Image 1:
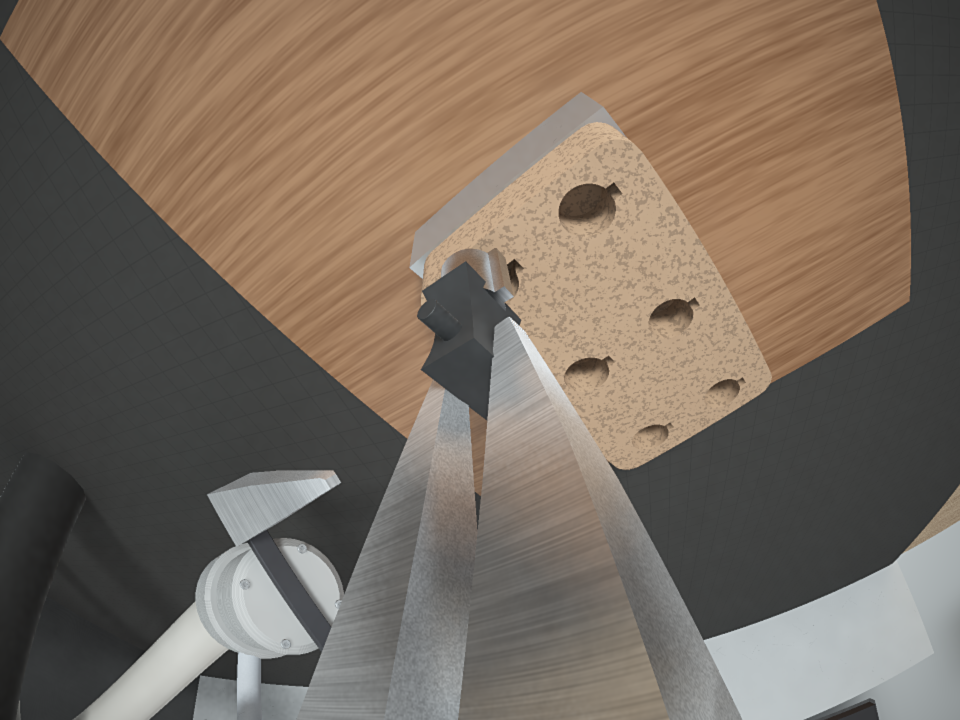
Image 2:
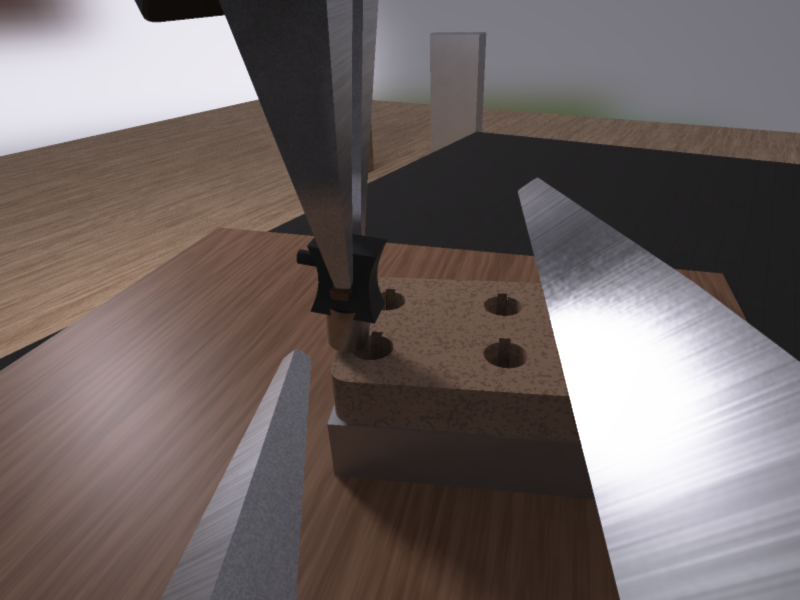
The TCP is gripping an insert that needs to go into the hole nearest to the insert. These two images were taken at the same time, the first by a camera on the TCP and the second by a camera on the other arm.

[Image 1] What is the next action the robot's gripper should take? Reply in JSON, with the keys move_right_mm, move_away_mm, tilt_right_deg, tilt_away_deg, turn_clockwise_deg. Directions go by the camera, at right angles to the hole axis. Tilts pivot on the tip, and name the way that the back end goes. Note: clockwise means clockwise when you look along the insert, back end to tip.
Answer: {"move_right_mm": 6.2, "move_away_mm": 7.6, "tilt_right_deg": -2, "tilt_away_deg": -5, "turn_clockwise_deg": -6}

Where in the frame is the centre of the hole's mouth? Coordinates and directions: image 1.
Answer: (491, 285)

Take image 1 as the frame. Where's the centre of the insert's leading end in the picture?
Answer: (469, 271)

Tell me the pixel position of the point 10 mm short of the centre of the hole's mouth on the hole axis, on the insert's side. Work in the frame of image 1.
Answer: (493, 303)

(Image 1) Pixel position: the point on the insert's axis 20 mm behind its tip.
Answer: (474, 315)

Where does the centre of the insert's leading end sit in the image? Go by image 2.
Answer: (348, 339)

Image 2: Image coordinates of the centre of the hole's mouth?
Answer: (372, 347)

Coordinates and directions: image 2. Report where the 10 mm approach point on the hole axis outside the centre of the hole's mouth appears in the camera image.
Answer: (370, 326)

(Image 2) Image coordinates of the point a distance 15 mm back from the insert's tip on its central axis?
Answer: (348, 309)

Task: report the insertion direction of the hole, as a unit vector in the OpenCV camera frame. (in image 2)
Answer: [0.03, 0.86, 0.51]

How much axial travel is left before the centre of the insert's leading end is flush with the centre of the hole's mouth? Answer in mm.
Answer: 3.2 mm

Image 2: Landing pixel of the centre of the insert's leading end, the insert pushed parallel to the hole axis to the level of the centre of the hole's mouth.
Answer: (349, 346)

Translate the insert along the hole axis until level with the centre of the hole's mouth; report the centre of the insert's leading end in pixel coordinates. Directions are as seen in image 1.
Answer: (469, 266)
